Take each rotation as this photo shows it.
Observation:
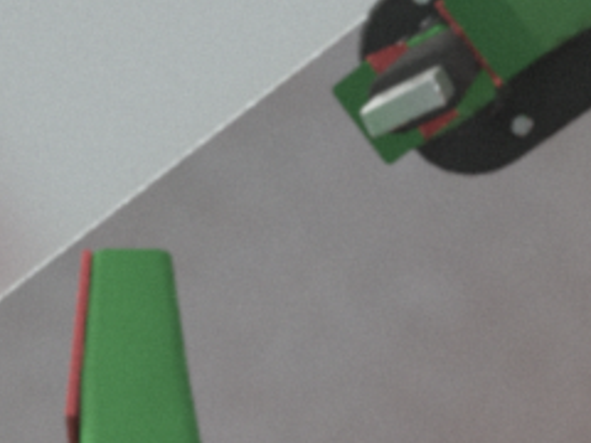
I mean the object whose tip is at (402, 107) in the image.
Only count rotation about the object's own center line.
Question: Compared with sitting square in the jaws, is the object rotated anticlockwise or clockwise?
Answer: Clockwise
